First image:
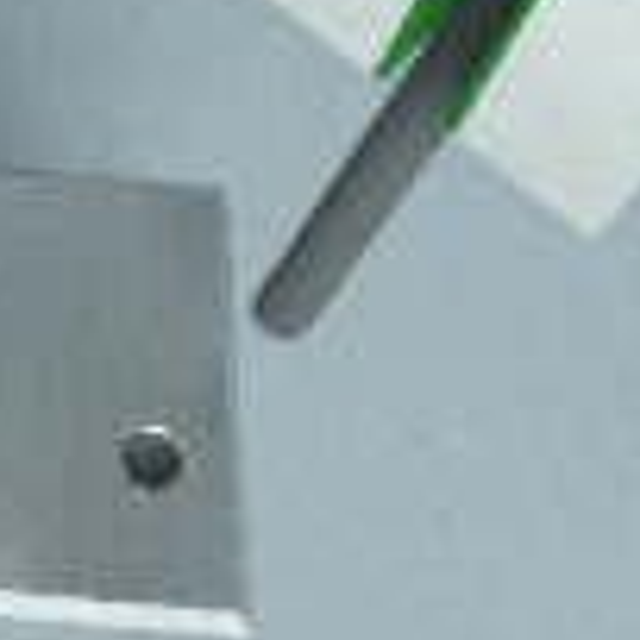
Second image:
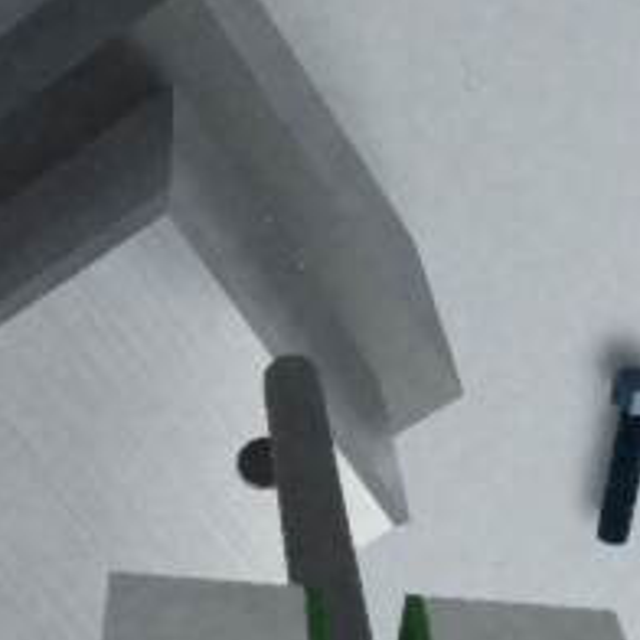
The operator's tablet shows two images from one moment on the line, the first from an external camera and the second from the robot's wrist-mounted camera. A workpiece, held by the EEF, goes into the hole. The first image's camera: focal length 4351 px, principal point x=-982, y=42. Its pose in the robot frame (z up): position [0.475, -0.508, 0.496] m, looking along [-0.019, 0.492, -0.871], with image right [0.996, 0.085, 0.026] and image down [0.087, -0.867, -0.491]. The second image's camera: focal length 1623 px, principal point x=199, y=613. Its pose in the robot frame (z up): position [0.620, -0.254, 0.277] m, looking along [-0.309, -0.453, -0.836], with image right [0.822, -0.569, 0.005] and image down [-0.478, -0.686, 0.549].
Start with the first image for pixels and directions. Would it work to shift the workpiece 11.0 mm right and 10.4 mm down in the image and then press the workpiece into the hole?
Not yet. That move goes the wrong way. Move the workpiece 11.0 mm left and 10.4 mm down in the image. Then slide it straight in.
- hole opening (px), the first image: x=151, y=458
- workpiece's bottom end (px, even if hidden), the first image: x=280, y=315
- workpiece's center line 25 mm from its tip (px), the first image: x=362, y=196
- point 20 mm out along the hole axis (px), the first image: x=206, y=369
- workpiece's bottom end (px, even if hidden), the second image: x=290, y=378
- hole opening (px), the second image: x=265, y=463
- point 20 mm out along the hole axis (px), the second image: x=272, y=557
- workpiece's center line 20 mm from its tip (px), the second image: x=306, y=472
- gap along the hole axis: 10.2 mm
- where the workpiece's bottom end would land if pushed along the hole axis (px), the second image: x=285, y=337
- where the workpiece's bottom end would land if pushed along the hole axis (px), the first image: x=250, y=361
